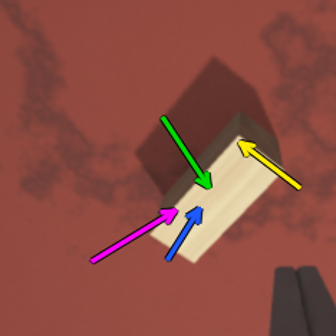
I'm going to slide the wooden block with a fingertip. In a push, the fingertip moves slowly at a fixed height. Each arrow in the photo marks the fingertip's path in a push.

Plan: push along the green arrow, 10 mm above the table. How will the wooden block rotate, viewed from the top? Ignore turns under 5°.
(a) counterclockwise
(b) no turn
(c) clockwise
a
